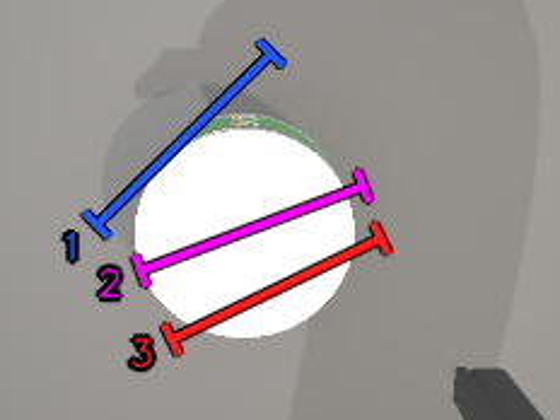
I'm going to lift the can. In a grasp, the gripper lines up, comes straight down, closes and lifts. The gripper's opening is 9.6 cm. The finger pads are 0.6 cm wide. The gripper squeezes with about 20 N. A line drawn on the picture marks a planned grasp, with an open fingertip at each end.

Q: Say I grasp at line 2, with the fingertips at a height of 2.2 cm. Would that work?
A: Yes
